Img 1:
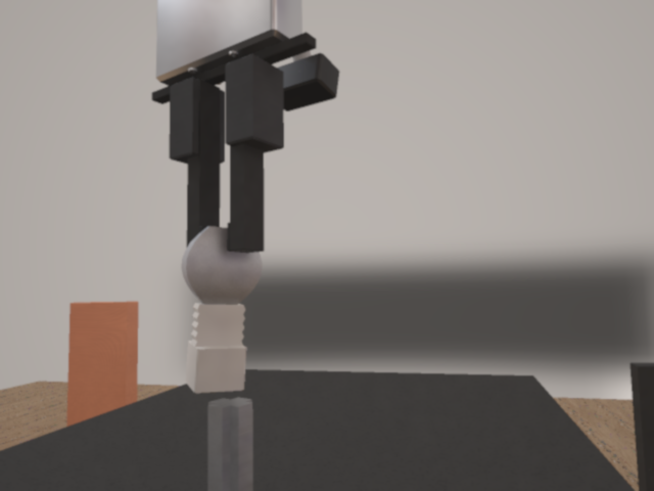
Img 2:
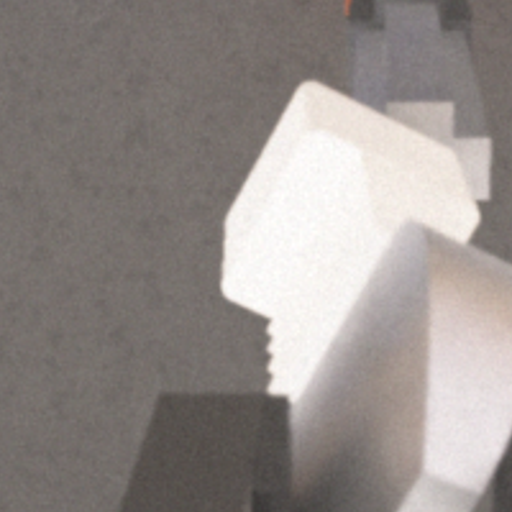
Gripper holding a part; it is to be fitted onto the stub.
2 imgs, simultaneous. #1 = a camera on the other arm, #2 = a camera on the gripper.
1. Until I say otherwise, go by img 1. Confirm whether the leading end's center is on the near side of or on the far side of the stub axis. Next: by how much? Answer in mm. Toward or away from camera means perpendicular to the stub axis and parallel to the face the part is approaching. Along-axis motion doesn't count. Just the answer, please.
8.8 mm to the far side

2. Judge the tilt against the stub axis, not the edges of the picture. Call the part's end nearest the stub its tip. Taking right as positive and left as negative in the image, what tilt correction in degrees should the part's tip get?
3.8°

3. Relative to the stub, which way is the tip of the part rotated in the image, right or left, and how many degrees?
Left, 3.8 degrees

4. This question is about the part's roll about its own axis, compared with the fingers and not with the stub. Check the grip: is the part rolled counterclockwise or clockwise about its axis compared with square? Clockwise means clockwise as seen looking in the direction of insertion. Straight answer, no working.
clockwise

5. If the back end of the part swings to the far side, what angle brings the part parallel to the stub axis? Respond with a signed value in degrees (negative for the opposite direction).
3.6

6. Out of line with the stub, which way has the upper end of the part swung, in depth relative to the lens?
Toward the lens

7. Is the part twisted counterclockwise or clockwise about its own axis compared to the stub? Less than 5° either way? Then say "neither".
clockwise

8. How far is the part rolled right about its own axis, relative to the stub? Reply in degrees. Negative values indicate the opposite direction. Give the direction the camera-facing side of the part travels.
-29.0

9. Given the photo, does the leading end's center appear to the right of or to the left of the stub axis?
left

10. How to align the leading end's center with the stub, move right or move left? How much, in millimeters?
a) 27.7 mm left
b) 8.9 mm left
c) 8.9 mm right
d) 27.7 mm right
c

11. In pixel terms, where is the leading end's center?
[214, 385]

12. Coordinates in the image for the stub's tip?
[230, 402]

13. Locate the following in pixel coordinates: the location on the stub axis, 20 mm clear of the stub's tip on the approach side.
[230, 365]

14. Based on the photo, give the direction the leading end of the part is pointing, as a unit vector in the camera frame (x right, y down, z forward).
[-0.06, 1.00, -0.04]

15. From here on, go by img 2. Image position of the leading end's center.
[341, 189]

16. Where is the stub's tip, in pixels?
[419, 169]

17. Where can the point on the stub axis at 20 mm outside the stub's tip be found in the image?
[423, 218]

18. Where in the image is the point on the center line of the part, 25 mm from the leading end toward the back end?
[352, 257]

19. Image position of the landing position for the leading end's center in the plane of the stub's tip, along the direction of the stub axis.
[342, 171]

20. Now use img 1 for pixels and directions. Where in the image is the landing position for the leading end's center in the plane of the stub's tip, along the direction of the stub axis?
[214, 400]

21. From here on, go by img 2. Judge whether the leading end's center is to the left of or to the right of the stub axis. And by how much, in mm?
12.5 mm left

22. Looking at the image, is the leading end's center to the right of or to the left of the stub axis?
left
